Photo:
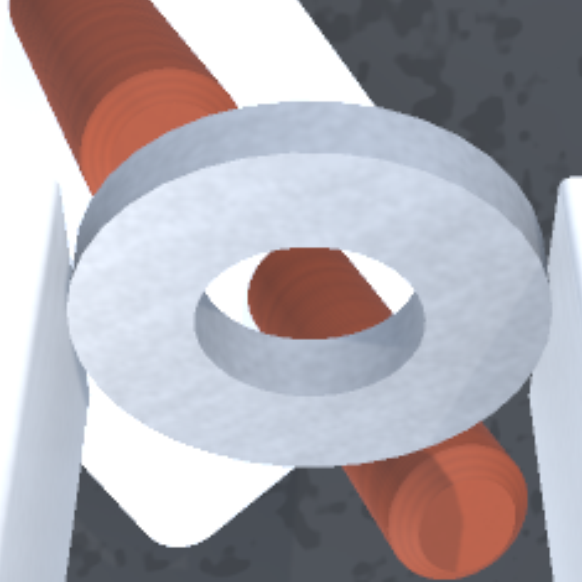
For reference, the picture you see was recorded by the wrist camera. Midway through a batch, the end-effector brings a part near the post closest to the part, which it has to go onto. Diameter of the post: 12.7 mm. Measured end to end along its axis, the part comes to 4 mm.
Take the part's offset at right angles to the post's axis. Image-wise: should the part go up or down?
Down
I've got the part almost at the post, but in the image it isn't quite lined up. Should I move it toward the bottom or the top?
bottom
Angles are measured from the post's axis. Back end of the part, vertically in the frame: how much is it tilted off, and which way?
25°, down
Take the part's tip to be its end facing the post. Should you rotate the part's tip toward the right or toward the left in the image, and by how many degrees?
Toward the left, 15°
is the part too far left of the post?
no
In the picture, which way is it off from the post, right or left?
right
